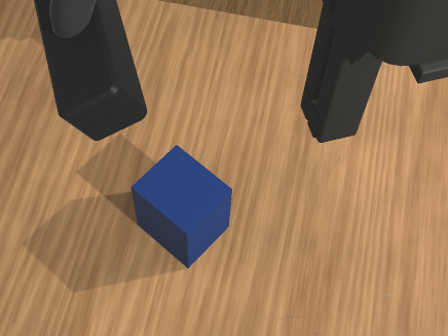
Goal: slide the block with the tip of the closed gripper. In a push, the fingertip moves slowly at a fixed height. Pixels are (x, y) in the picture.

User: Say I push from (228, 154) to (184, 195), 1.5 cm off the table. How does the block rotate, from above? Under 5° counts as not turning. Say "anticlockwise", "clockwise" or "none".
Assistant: anticlockwise
